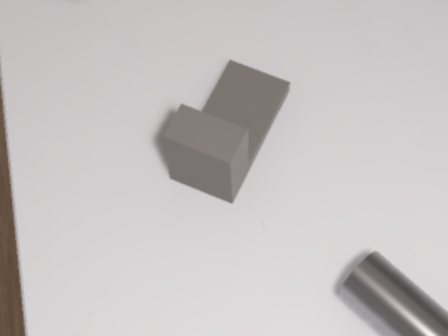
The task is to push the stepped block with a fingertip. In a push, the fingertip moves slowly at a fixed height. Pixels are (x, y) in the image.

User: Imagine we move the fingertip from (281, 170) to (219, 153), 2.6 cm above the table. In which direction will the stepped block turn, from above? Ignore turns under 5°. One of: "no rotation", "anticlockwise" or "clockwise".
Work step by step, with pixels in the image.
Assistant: In the image, it goes mostly left.
The center of mass is at (218, 140).
The push's line passes below the center of mass.
Pushing left, below the center of mass, turns it clockwise.
Answer: clockwise
